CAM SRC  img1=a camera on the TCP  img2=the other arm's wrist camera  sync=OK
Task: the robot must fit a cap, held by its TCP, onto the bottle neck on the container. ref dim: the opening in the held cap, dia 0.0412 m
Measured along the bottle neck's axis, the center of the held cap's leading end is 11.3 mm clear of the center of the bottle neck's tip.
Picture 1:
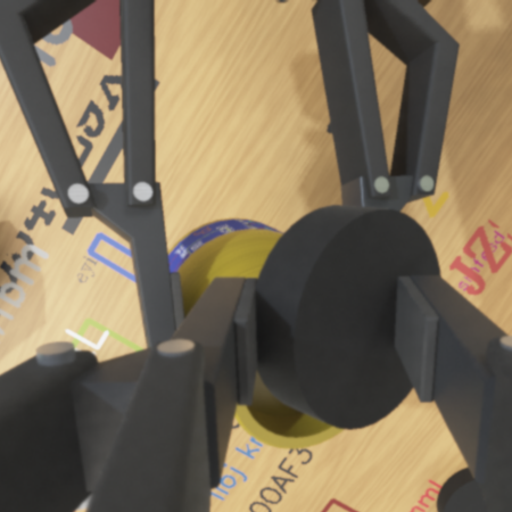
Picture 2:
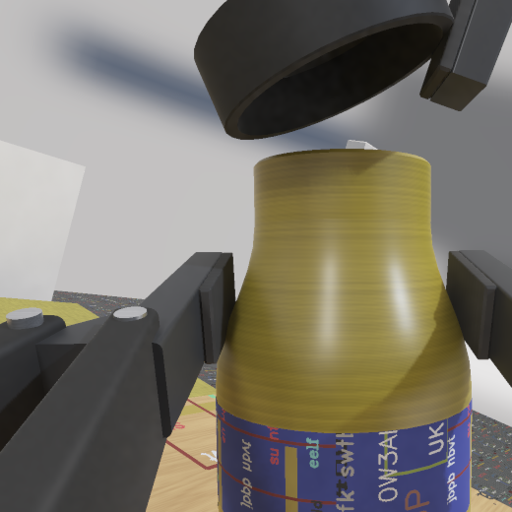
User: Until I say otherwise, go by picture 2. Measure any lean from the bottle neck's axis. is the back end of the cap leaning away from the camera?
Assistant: no

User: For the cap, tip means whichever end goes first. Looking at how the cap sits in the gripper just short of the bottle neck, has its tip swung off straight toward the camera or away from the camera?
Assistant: Its tip has swung 3° away from the camera.

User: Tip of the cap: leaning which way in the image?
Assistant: Right

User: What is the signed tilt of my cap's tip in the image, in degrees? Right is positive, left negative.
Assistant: 23°

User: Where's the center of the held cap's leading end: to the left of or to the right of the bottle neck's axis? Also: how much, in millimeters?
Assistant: 1 mm left

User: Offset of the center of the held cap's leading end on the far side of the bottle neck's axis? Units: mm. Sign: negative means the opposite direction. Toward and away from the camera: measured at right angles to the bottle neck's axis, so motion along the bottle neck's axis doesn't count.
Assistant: -21

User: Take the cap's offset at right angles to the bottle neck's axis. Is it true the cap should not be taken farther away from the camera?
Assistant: No
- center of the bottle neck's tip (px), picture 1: (307, 377)
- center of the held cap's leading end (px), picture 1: (331, 310)
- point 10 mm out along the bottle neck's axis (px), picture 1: (321, 393)
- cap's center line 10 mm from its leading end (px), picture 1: (365, 319)
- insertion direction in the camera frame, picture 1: [-0.35, -0.29, 0.89]
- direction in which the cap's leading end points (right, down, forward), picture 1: [-0.69, -0.21, 0.69]
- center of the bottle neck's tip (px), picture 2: (341, 165)
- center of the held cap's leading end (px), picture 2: (338, 86)
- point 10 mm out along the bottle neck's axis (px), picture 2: (341, 121)
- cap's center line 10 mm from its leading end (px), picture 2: (317, 36)
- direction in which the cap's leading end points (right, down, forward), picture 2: [0.39, 0.91, 0.09]
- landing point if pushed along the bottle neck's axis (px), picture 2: (339, 147)
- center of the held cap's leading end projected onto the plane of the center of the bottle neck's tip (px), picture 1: (313, 297)

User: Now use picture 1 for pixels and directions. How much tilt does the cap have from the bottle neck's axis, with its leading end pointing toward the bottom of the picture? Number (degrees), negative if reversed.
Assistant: 1
